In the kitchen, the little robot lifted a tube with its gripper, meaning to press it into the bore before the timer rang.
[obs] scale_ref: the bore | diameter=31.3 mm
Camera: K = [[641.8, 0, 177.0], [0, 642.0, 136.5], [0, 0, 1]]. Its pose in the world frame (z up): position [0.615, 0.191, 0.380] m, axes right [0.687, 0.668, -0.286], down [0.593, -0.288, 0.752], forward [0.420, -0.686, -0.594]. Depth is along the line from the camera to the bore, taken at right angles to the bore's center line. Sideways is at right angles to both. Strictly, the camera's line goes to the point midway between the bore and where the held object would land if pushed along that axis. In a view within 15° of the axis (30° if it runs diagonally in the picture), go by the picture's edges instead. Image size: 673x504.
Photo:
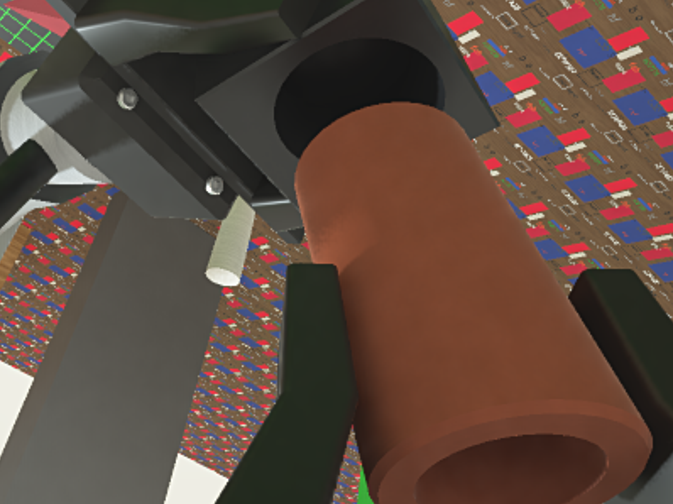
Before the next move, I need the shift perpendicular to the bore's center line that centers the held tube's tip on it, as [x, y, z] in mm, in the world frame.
[-5.8, 1.1, -0.4]
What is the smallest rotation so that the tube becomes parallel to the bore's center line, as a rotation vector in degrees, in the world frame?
[4, -2, 1]
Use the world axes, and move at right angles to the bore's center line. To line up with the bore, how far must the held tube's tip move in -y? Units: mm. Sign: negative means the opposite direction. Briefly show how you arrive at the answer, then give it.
Move right ≈ -1.1 mm, along [0.37, 0.88, -0.29]
Move away from the camera ≈ -5.8 mm, along [0.93, -0.35, 0.12]
y: -1.1 × 0.88 + -5.8 × -0.35 = 1.1 mm
Final answer: -1.1
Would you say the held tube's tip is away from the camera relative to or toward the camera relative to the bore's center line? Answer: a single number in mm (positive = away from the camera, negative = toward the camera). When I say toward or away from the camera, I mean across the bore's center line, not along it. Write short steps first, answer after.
Tip at [381, 173], bore at [357, 110]
Gap along the axis ≈ 11.9 mm
Pushed straight in, it lands at [369, 132]
Its miss has a component of 23.9 px away from the camera
Scale that way ≈ 4.12 px/mm
Offset = 23.9 / 4.12 = 5.8 mm
Final answer: 5.8
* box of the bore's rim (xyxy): [274, 37, 445, 173]
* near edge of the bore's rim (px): [338, 42]
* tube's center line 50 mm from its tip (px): [498, 456]
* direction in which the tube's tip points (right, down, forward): [-0.02, -0.61, 0.79]
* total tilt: 5 degrees
